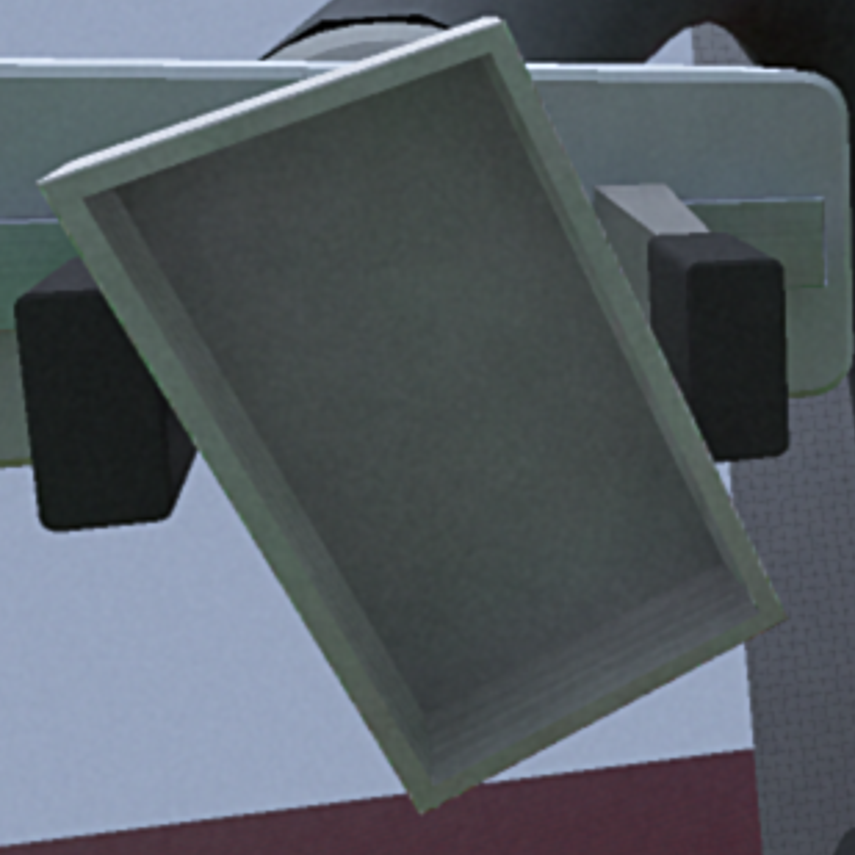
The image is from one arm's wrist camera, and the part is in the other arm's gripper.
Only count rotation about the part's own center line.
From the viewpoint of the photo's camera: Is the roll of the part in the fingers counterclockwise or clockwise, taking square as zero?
Counterclockwise
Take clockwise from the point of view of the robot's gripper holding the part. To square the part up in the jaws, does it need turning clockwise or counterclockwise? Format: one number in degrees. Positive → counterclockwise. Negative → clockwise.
21
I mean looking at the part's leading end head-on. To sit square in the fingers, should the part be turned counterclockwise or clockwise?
Clockwise
